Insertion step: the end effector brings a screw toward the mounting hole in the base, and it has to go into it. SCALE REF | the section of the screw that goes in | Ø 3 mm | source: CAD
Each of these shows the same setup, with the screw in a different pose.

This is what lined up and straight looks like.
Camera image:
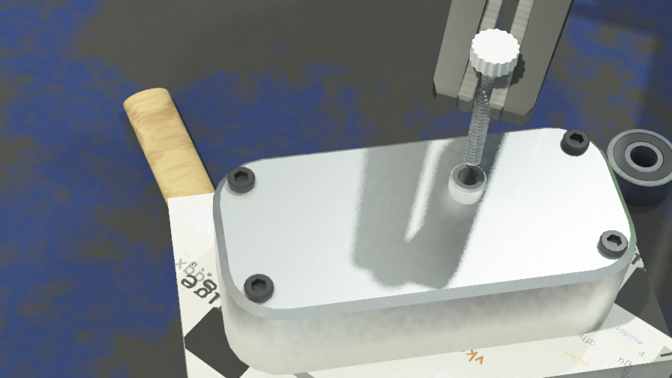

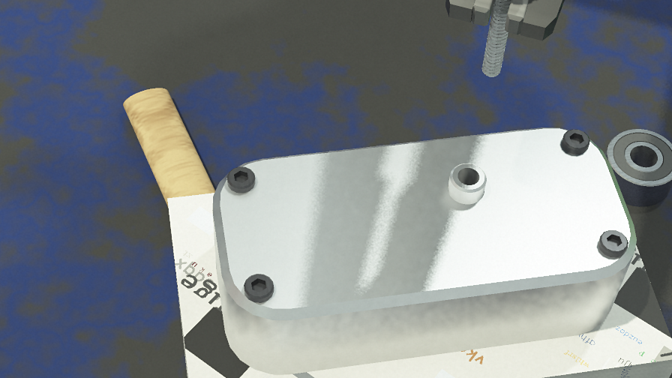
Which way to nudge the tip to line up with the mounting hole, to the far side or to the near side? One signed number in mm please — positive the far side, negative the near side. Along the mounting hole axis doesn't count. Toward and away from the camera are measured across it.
-2.0
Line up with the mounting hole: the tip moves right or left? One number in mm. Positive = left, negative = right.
0.1
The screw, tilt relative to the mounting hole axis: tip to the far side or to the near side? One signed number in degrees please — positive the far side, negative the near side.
7.5
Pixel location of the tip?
(491,69)
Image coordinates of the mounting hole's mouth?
(468,176)

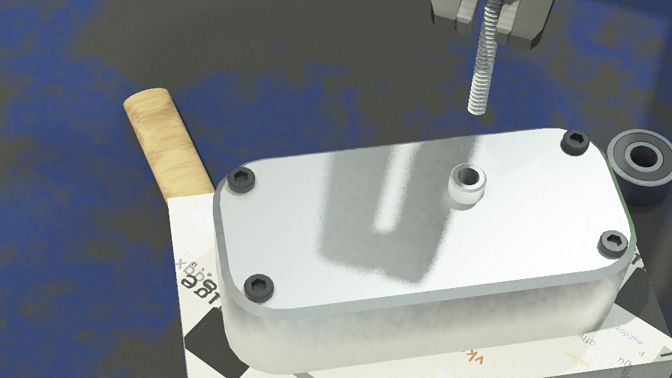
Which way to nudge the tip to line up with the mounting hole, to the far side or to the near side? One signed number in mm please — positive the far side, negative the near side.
-2.3
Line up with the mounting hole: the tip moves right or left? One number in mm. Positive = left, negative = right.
-0.9
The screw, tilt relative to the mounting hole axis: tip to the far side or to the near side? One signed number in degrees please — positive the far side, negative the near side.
-10.5
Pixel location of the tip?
(476,109)
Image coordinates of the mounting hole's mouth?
(468,176)

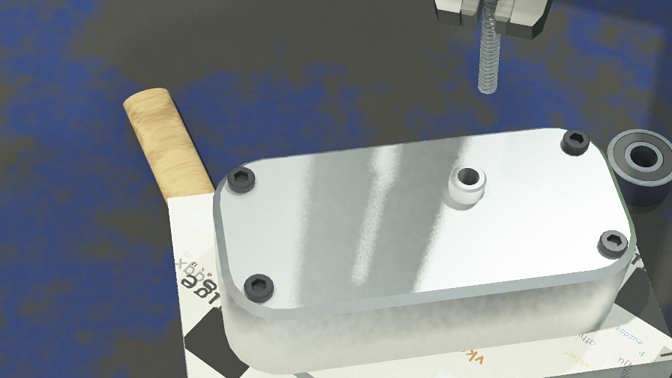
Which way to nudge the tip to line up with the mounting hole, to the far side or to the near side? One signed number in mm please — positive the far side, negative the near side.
0.0
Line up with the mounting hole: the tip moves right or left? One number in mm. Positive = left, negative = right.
0.0
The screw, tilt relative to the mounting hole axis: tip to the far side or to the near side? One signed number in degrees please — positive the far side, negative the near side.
-0.3
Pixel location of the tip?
(487,87)
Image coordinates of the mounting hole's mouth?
(468,176)

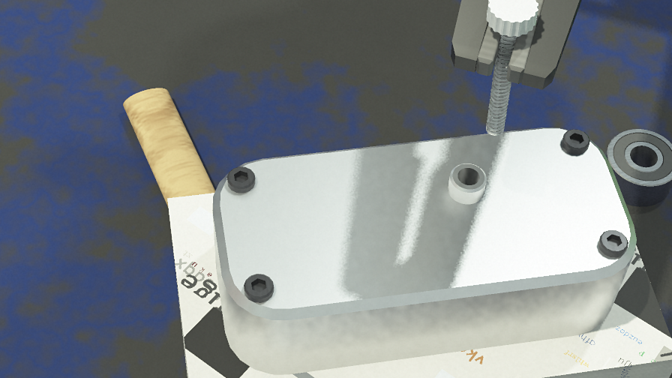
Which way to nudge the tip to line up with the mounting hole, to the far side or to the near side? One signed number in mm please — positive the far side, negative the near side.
0.2
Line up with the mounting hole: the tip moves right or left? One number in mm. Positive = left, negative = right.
2.6
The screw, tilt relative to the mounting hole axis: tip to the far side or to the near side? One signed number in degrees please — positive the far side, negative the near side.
-0.6
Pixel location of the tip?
(494,129)
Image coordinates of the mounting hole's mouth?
(468,176)

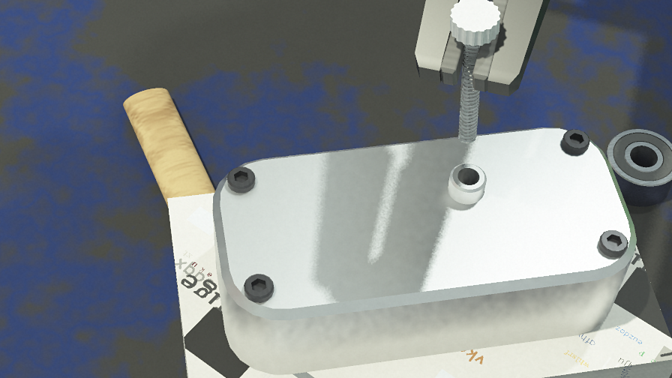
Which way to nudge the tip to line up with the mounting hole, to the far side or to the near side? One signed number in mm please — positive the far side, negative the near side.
1.4
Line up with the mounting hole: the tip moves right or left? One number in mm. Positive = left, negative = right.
-1.5
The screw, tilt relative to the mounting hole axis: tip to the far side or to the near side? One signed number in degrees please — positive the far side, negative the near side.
-0.3
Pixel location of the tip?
(467,137)
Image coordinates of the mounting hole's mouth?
(468,176)

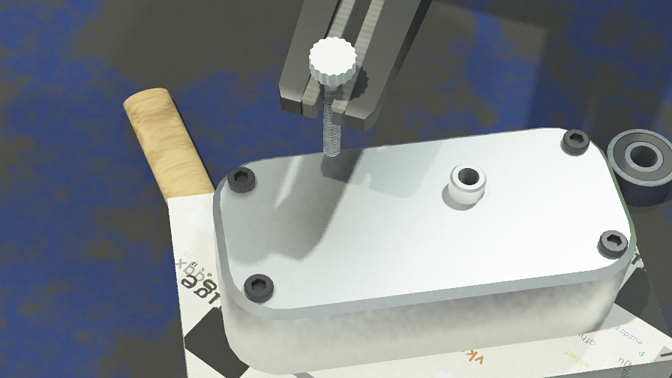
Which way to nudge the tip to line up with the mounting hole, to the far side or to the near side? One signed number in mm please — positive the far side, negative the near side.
-1.6
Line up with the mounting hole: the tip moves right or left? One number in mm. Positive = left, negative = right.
-23.6
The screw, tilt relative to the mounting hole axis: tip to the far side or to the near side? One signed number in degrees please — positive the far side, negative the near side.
7.4
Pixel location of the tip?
(331,149)
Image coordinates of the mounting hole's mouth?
(468,176)

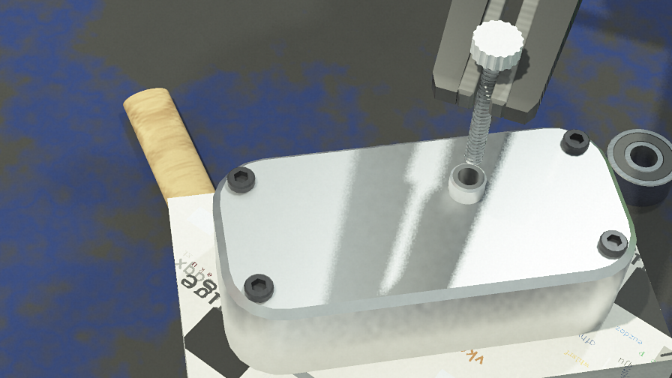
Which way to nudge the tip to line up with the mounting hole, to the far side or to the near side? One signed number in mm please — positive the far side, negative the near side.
6.5
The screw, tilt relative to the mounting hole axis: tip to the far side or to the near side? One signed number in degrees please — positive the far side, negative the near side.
0.0
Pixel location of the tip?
(473,158)
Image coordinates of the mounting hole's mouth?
(468,176)
